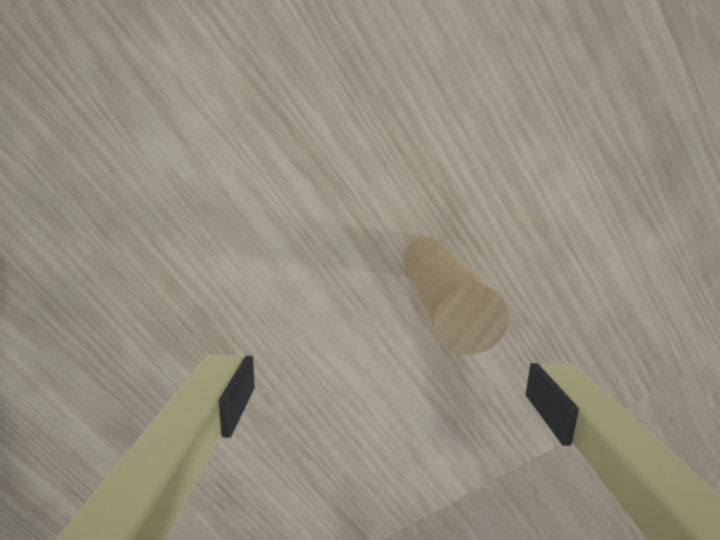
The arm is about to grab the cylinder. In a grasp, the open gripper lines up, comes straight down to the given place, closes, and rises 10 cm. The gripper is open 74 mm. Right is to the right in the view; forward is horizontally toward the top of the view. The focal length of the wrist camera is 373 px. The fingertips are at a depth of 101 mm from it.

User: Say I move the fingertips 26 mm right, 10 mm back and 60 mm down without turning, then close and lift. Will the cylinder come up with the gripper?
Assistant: No

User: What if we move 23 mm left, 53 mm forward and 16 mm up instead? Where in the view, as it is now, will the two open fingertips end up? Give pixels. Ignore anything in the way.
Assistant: [94, 167] and [478, 179]

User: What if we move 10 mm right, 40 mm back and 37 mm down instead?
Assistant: [312, 415] and [500, 419]
